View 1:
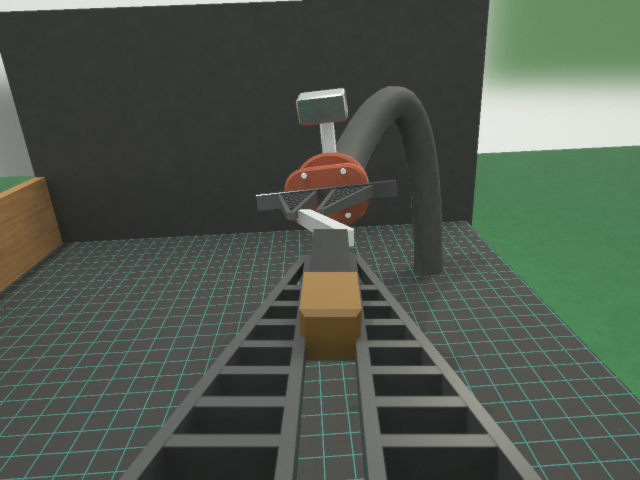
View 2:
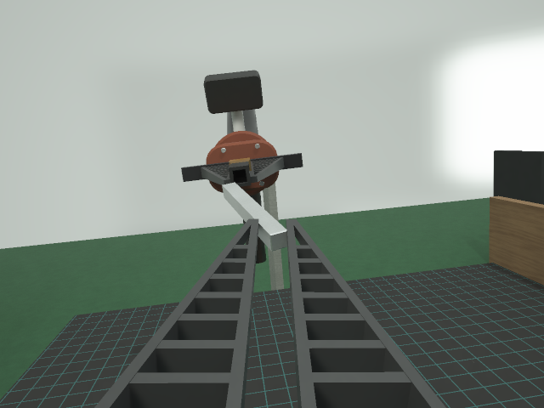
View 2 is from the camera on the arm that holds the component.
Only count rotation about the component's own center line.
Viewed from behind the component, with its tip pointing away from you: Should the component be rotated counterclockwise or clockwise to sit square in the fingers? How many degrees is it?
clockwise, 6.9 degrees
